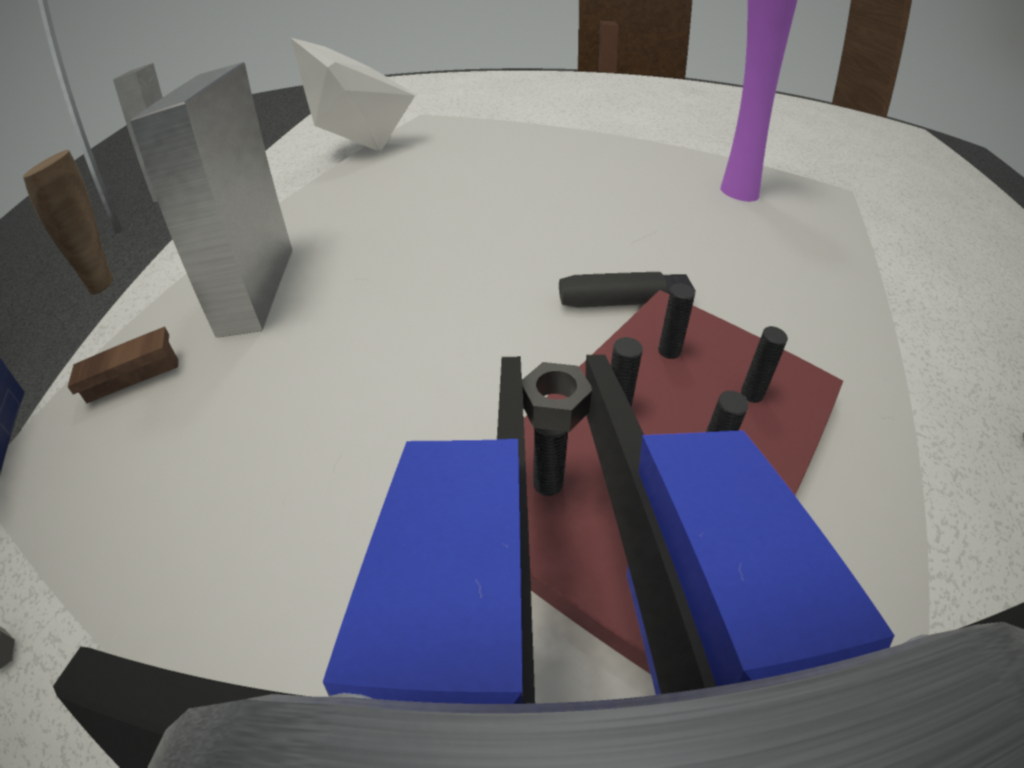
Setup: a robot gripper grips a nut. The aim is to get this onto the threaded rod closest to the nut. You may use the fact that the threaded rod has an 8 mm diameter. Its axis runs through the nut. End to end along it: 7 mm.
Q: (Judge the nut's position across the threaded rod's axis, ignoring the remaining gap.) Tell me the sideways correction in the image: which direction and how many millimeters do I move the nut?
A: Left, 1 mm
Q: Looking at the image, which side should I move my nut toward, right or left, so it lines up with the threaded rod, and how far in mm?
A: Left, 1 mm
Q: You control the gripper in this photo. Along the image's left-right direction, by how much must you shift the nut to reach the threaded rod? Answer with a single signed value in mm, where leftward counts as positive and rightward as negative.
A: +1 mm
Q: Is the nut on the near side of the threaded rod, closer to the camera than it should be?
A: Yes
